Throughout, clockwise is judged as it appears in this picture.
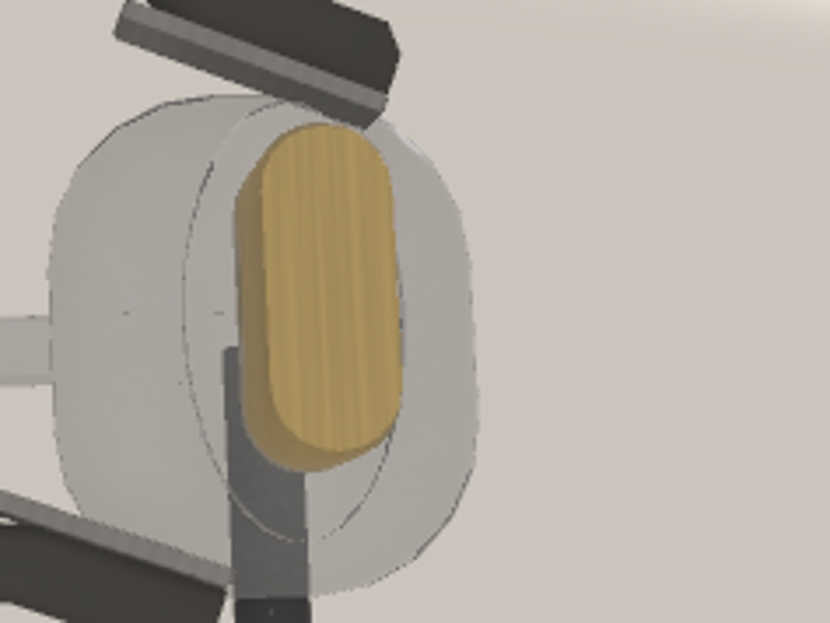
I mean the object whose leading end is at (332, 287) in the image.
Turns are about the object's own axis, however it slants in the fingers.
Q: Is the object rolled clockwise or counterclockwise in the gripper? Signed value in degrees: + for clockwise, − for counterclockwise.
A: -21
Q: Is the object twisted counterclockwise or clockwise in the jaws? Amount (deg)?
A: counterclockwise, 21 degrees
